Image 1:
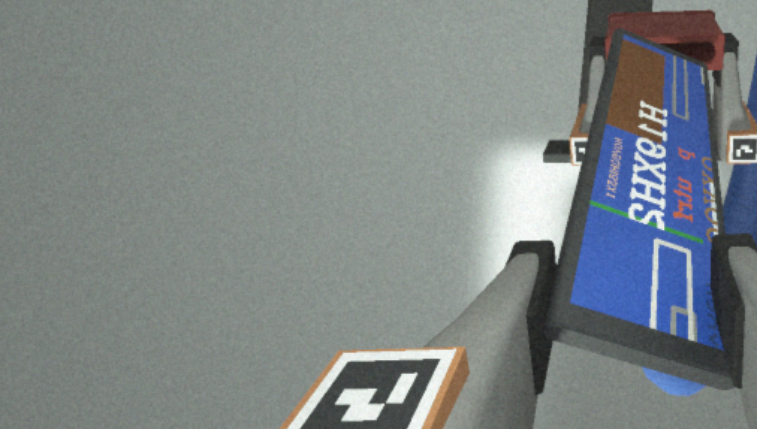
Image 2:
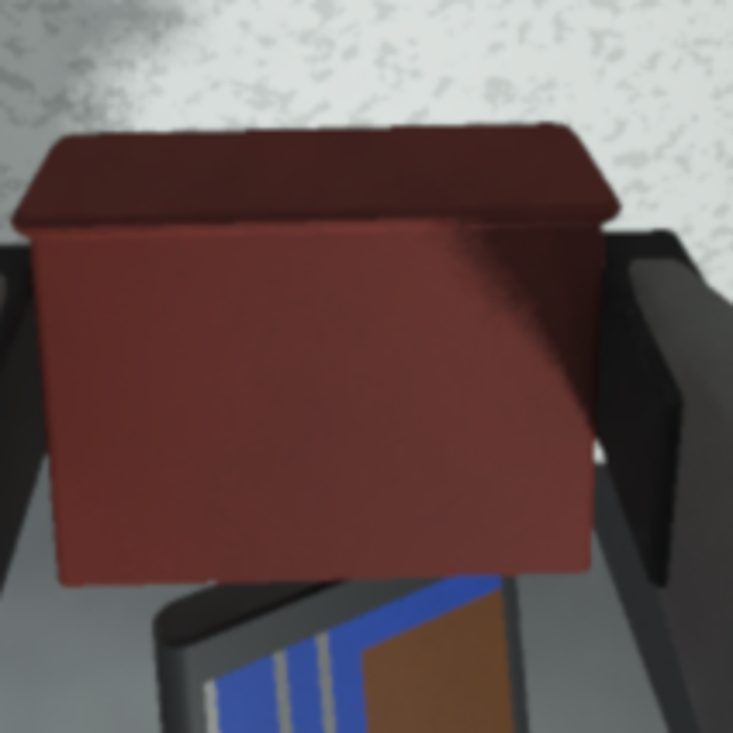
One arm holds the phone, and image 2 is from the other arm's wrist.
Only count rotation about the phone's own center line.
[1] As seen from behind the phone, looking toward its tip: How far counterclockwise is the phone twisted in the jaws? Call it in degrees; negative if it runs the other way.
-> -25
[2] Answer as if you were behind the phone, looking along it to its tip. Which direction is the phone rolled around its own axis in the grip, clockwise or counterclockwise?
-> Clockwise
